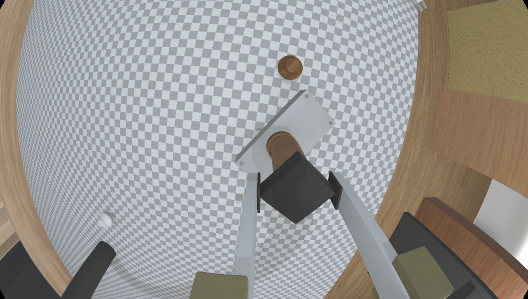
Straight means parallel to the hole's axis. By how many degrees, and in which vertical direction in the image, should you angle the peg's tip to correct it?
4° down

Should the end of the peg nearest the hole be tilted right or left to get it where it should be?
left
